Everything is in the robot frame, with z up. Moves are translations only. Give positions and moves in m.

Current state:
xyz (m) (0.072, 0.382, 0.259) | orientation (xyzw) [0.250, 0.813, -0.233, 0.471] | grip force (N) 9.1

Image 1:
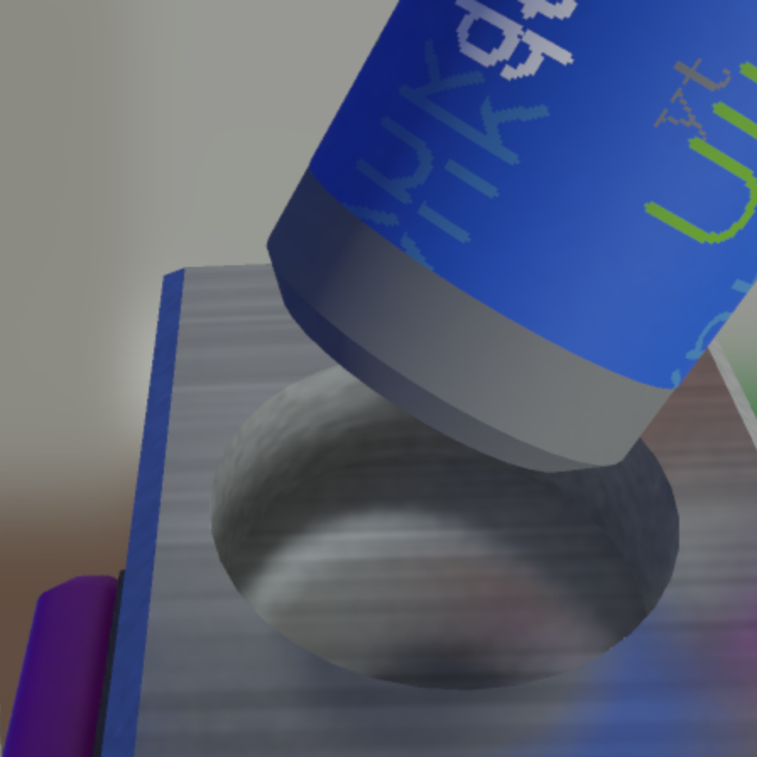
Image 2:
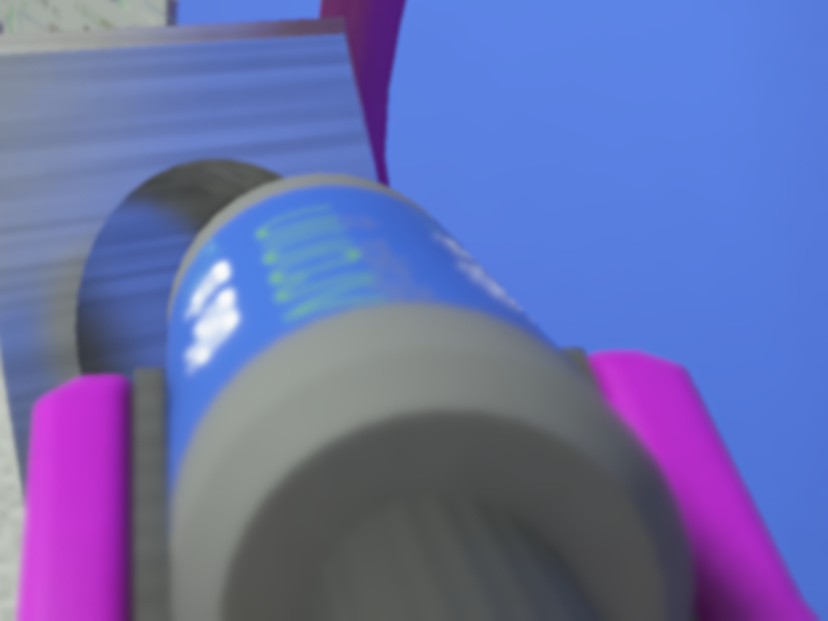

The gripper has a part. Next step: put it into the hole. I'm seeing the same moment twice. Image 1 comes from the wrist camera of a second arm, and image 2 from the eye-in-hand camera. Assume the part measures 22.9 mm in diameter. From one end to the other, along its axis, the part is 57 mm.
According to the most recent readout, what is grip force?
9.1 N
